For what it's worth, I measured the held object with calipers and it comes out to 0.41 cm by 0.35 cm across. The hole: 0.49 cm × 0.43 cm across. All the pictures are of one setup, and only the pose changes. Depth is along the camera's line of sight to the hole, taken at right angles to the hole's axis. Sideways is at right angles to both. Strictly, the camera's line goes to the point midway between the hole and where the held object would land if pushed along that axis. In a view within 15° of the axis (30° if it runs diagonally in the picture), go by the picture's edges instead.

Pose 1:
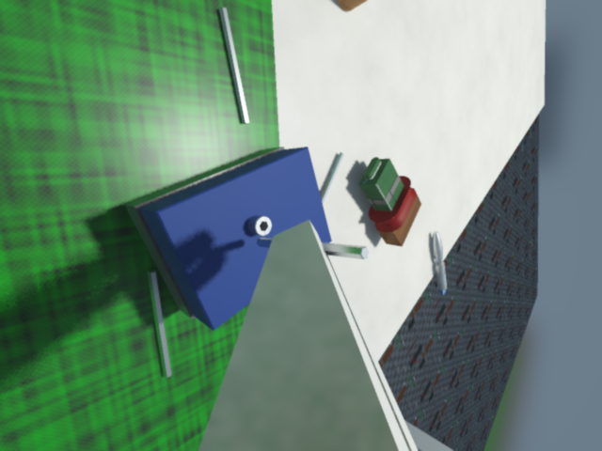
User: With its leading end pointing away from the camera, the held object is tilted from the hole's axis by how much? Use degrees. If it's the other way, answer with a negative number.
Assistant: 3
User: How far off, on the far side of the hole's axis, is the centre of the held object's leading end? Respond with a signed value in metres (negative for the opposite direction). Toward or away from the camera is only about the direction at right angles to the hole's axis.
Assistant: -0.002
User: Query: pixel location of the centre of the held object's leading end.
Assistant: [259, 242]
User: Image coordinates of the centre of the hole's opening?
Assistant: [263, 226]
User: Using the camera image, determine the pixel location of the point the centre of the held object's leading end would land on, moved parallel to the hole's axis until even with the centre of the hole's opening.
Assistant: [256, 241]
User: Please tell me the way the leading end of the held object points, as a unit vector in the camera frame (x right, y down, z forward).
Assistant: [-0.65, -0.01, 0.76]
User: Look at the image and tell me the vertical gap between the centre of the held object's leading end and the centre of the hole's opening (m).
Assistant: 0.003 m

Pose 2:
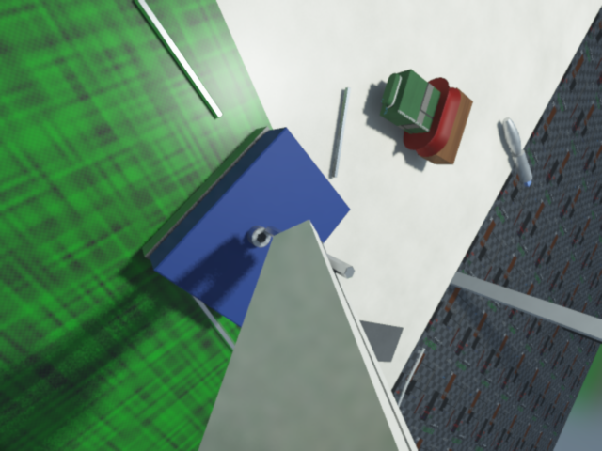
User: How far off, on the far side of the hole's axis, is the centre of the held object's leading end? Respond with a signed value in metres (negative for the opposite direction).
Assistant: 0.001
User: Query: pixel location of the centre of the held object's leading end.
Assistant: [269, 229]
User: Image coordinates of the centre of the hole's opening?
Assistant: [261, 237]
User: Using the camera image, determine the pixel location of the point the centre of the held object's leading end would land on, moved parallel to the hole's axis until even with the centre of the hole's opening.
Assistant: [269, 229]
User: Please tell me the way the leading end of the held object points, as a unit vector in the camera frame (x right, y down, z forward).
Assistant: [-0.50, -0.21, 0.84]
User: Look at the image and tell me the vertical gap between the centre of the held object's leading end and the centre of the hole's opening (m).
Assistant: 0.000 m

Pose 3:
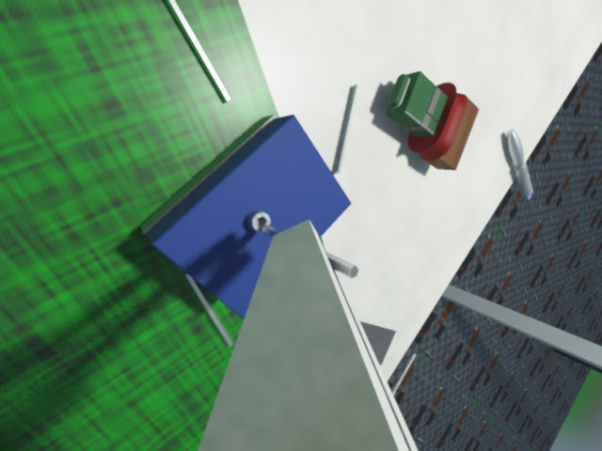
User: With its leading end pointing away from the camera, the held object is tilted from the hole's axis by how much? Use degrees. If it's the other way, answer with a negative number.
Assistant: -3
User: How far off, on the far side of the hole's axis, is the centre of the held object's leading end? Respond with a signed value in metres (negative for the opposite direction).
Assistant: 0.002
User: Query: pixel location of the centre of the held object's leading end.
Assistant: [265, 229]
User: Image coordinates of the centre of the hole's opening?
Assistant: [261, 222]
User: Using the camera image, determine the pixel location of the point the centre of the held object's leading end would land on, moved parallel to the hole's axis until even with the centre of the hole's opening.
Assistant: [264, 228]
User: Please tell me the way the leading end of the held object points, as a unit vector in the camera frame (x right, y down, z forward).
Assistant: [-0.55, -0.21, 0.81]
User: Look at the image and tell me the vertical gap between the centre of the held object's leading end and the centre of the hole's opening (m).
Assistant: 0.002 m

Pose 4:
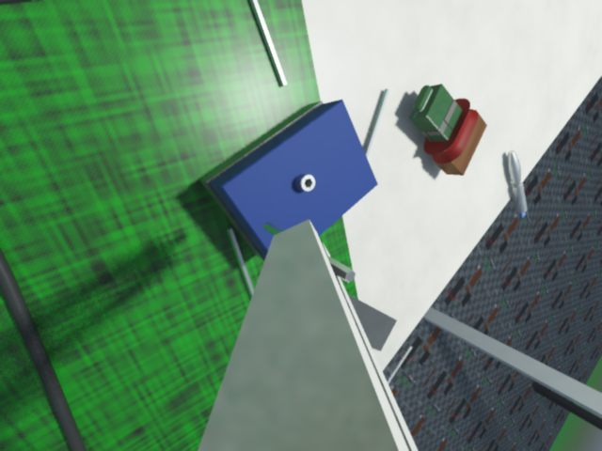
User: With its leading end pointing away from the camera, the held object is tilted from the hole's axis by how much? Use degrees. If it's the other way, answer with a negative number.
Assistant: -2
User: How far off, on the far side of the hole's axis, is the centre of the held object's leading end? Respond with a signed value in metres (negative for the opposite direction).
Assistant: -0.023
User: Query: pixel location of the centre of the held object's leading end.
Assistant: [267, 225]
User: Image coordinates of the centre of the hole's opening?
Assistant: [308, 183]
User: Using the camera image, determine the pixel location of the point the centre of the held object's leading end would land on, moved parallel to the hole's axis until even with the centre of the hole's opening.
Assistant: [253, 219]
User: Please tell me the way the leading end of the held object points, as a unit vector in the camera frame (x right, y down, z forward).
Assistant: [-0.52, -0.26, 0.81]
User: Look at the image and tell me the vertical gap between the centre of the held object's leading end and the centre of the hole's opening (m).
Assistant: 0.016 m

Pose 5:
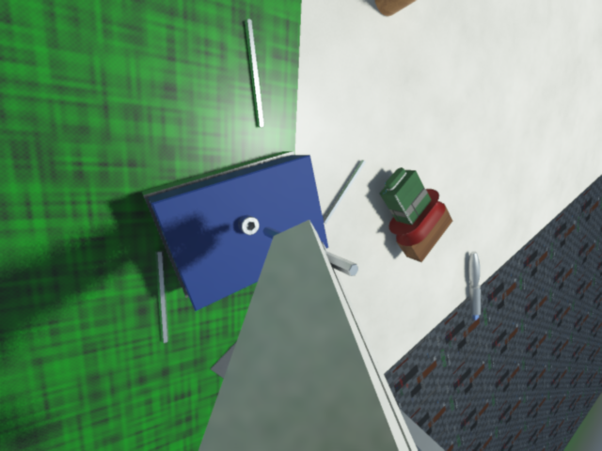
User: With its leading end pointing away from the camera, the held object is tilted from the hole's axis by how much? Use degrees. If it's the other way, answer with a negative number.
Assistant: -2
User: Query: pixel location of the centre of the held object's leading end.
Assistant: [266, 230]
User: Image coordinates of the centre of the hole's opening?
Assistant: [250, 226]
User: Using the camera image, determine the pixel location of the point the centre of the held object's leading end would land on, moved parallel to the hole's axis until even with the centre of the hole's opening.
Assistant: [252, 223]
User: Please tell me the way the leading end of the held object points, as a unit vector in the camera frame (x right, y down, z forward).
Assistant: [-0.54, -0.19, 0.82]
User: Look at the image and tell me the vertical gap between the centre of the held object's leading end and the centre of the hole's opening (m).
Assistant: 0.017 m

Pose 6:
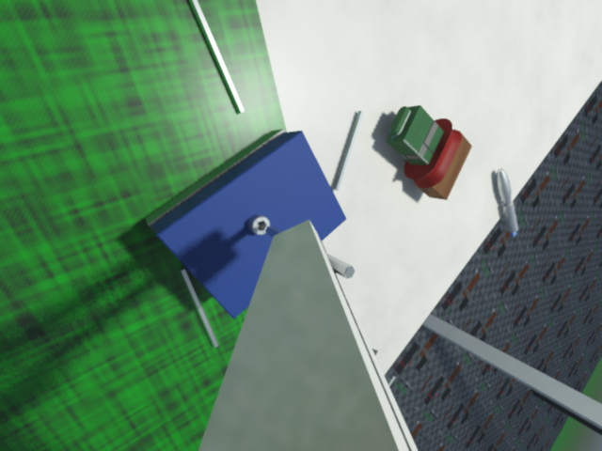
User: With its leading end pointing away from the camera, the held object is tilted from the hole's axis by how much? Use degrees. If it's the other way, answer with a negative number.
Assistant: 0
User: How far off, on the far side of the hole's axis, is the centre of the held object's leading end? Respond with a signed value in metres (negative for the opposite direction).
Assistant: 0.000
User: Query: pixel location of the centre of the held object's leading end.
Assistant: [269, 229]
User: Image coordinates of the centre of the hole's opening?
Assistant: [261, 225]
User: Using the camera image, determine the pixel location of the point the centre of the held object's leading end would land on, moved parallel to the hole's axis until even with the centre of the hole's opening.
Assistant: [261, 225]
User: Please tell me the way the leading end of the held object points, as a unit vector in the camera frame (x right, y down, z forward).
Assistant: [-0.50, -0.21, 0.84]
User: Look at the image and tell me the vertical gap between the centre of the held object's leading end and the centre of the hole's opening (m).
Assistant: 0.009 m

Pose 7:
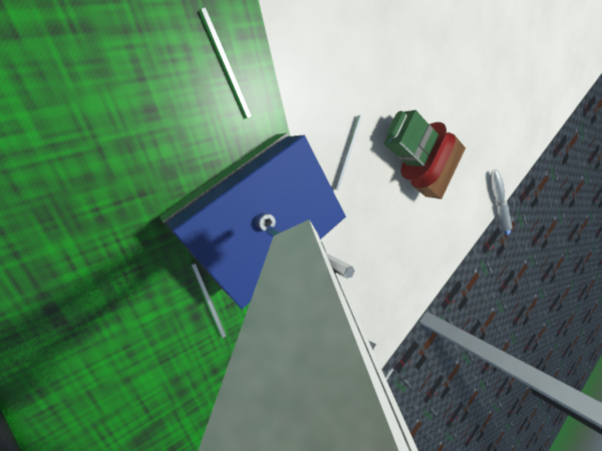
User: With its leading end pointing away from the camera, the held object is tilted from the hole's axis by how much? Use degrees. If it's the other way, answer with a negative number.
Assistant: 0
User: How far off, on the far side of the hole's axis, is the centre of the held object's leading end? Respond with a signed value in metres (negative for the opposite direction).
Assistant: -0.007
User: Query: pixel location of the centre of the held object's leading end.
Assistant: [269, 229]
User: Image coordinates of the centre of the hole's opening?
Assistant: [267, 222]
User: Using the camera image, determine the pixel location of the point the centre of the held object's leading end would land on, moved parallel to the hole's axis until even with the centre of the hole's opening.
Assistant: [254, 221]
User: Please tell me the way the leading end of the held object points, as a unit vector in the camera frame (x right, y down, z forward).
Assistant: [-0.50, -0.21, 0.84]
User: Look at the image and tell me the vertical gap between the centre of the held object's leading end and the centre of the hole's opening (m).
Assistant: 0.018 m
